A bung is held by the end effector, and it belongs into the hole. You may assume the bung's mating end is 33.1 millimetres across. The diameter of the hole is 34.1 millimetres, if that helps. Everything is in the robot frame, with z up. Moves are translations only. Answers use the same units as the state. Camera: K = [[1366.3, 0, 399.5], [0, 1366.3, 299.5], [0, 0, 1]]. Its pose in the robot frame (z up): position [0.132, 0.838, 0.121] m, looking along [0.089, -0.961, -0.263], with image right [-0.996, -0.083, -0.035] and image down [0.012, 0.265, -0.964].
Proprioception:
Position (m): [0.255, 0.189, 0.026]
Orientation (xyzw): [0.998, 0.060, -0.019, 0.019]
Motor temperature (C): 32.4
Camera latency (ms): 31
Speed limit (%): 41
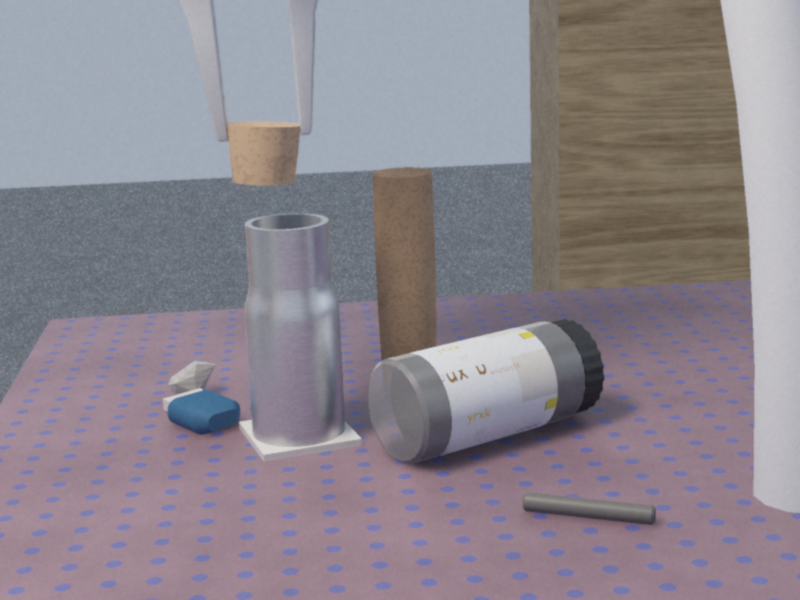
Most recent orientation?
[0.998, 0.060, -0.019, 0.019]
